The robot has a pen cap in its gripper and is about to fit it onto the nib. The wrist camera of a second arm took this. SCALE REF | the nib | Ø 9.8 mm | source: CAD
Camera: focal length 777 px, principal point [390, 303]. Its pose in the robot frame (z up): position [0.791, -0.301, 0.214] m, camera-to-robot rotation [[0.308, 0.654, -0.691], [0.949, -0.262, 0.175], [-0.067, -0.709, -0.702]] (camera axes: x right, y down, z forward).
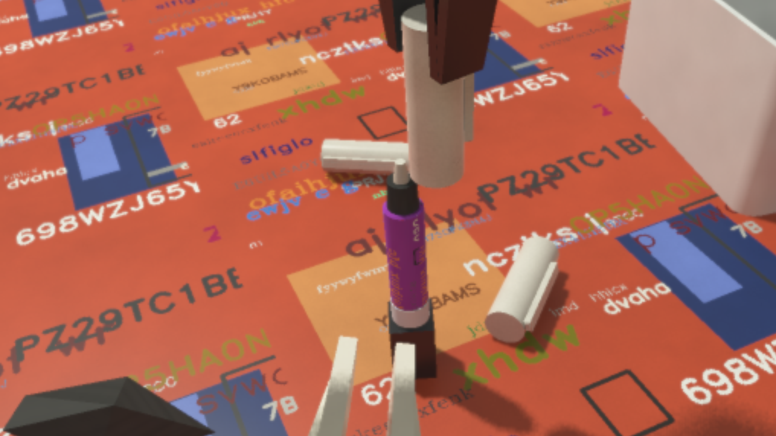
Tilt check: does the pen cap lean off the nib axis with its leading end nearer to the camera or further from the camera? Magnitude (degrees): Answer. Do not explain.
0 degrees
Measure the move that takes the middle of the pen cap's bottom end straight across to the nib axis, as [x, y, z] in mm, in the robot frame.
[-9.4, -7.6, 0.0]
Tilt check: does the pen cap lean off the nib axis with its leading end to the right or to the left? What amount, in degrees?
0 degrees
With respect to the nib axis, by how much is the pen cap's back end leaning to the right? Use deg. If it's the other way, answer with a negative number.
0
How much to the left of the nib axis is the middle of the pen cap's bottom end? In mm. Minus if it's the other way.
-10
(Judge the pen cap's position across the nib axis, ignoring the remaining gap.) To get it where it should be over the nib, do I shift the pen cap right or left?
left
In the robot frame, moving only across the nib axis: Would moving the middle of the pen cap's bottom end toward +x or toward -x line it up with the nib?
-x
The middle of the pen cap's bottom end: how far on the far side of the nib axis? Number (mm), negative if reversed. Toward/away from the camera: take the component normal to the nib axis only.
-7
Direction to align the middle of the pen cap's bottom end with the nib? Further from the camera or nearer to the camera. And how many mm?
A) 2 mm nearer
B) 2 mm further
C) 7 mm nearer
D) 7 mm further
D
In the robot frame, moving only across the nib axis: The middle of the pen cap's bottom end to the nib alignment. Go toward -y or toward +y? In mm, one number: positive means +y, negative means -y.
-8
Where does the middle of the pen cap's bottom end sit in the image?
[436, 172]
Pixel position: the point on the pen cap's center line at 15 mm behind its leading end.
[435, 125]
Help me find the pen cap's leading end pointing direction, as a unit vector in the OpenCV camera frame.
[0.06, 0.70, 0.71]
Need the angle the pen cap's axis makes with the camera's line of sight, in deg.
54
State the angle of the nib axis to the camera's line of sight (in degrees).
56
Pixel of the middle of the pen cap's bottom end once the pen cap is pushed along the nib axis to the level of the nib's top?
[436, 173]
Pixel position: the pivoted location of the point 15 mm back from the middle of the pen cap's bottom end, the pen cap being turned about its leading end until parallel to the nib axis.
[435, 125]
